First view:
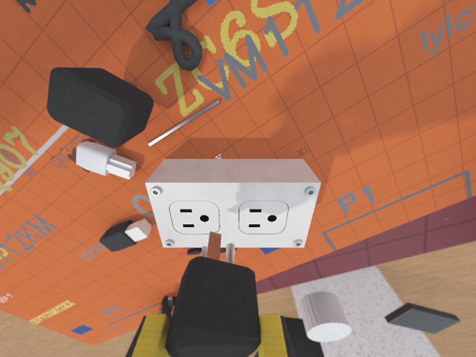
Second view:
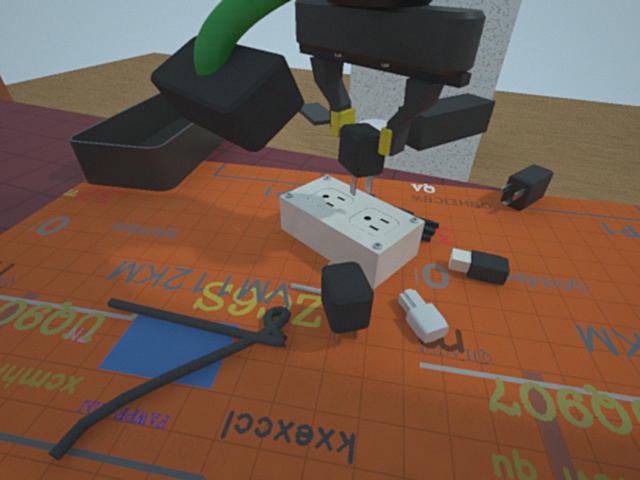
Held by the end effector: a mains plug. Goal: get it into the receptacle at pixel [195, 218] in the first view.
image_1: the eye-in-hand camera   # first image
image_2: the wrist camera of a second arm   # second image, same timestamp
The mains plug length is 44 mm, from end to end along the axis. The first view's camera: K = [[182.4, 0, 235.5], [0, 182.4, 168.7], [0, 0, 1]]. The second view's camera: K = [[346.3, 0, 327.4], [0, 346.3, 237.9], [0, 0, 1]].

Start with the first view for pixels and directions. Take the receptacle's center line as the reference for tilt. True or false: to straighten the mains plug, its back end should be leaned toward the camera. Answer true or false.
true
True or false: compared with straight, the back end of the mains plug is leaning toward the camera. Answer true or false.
false
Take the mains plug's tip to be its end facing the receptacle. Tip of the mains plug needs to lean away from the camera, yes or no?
Yes
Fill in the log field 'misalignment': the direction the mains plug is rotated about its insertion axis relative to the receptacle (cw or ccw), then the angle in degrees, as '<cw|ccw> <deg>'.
cw 22
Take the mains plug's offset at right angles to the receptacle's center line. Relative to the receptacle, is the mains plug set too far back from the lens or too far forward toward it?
Too far forward toward the lens, 3.9 mm.
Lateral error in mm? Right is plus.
17.2 mm
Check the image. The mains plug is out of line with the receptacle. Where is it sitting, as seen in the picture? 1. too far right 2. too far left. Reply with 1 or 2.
1
